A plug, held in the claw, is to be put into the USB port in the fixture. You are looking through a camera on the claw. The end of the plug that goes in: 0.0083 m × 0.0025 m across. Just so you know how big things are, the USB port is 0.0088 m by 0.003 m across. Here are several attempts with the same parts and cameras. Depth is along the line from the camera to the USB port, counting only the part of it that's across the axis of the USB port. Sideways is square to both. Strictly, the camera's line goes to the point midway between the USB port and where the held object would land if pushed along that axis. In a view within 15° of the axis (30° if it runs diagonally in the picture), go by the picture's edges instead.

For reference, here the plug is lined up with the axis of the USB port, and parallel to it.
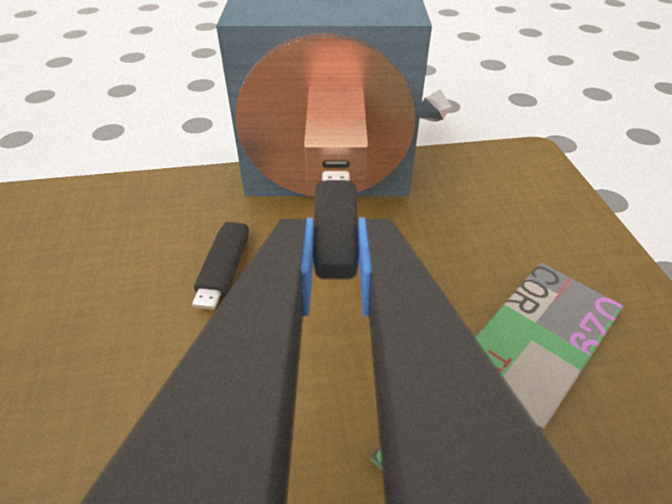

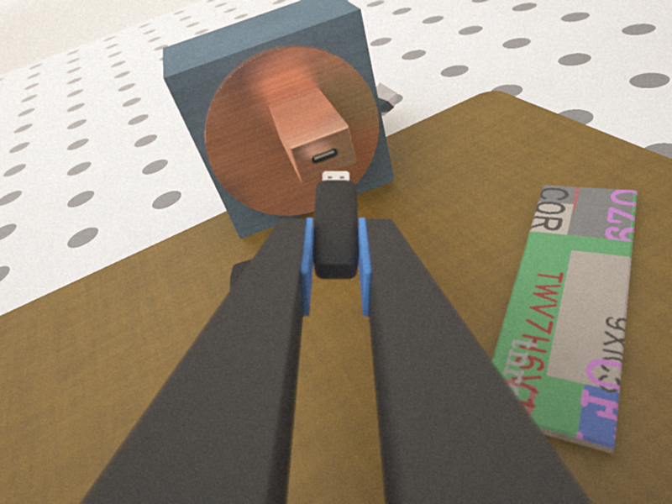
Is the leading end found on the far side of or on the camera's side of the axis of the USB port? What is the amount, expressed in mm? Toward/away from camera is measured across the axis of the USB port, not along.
3.1 mm to the far side
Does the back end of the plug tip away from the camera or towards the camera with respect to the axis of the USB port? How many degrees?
0°
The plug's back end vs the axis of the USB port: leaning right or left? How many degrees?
18° left
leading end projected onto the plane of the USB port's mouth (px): (329, 163)
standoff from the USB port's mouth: 7.7 mm

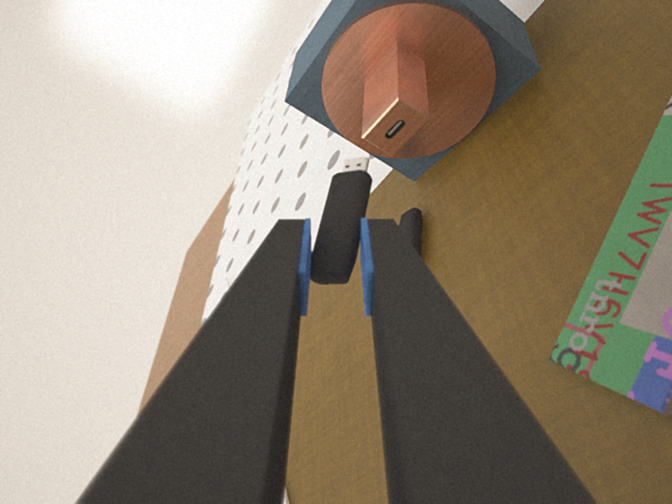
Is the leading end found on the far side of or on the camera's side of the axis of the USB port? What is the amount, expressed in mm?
6.6 mm to the camera's side
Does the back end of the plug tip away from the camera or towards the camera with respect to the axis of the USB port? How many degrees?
8° away
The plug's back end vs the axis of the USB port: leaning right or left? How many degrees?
8° left
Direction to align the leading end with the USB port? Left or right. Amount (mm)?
11.8 mm right
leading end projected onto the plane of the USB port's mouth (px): (359, 112)
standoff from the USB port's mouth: 24.4 mm

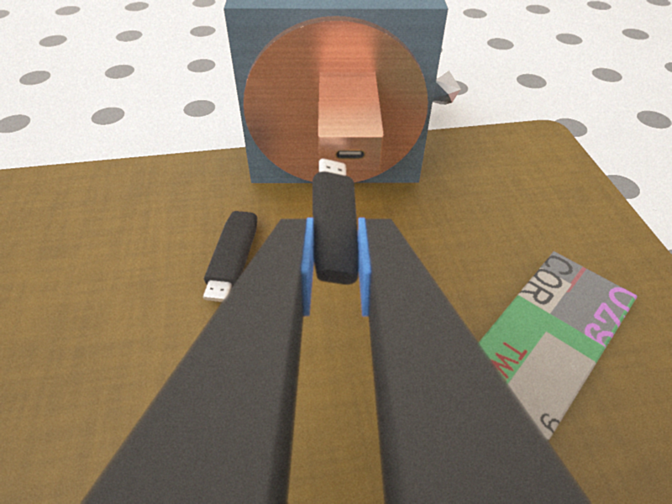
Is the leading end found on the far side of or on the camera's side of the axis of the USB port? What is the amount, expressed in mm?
0.2 mm to the camera's side
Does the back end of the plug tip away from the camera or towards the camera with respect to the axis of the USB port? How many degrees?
6° away
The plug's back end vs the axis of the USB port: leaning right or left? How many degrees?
1° right
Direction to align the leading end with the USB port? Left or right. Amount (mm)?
5.5 mm right
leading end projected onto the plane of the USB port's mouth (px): (332, 154)
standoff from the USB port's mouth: 4.5 mm
